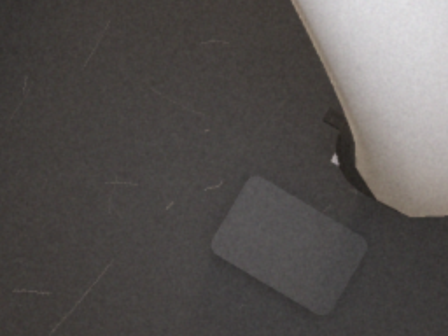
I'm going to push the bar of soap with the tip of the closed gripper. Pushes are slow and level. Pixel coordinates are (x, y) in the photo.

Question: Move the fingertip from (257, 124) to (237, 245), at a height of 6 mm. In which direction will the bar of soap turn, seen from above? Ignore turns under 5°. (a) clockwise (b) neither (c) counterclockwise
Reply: c
